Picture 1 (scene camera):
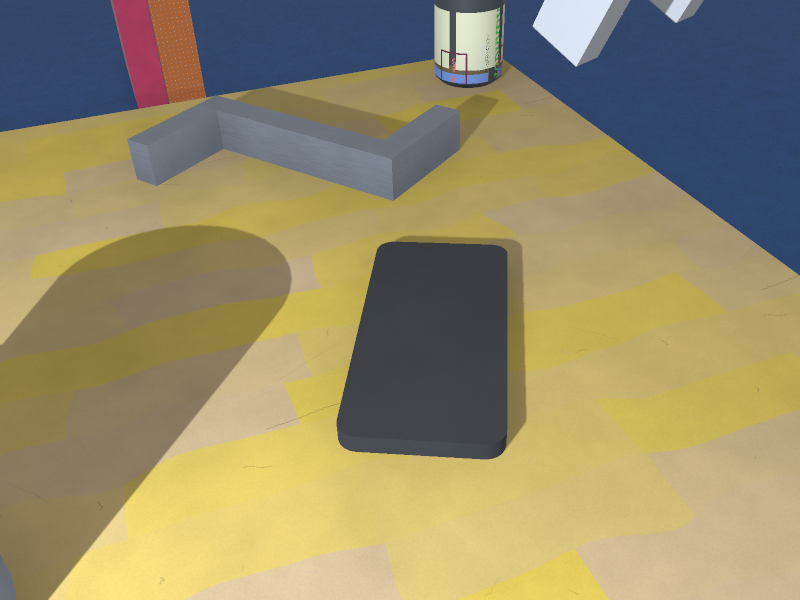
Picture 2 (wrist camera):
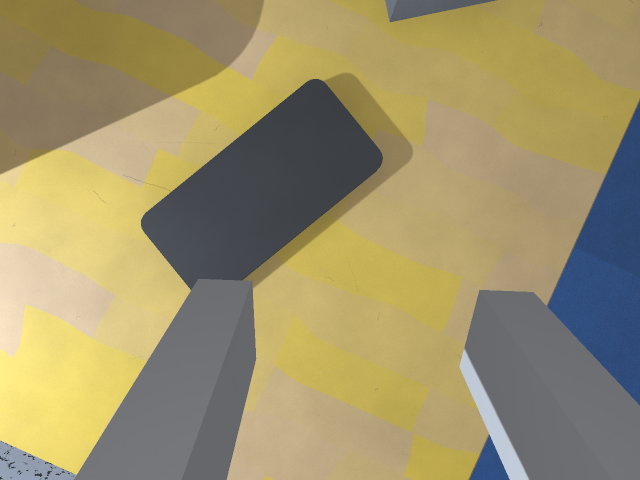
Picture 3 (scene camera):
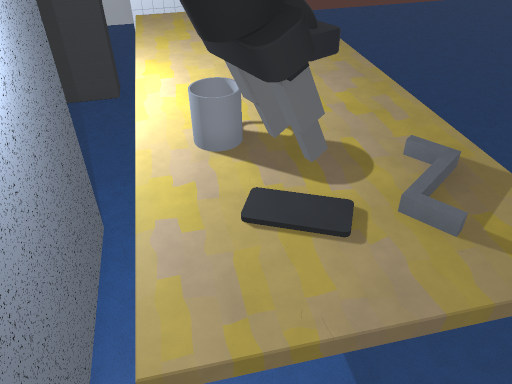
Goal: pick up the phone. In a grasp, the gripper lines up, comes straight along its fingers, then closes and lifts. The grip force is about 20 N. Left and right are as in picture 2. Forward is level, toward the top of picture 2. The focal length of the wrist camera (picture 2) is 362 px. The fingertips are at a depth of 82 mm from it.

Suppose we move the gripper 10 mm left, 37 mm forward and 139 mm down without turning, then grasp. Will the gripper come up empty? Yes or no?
Yes

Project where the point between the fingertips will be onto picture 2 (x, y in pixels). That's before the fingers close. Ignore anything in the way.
[318, 209]

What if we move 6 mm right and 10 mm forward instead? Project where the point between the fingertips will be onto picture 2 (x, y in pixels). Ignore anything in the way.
[387, 281]

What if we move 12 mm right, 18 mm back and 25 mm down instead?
[392, 366]

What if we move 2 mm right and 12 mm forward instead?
[368, 271]

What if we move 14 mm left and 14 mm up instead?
[297, 341]
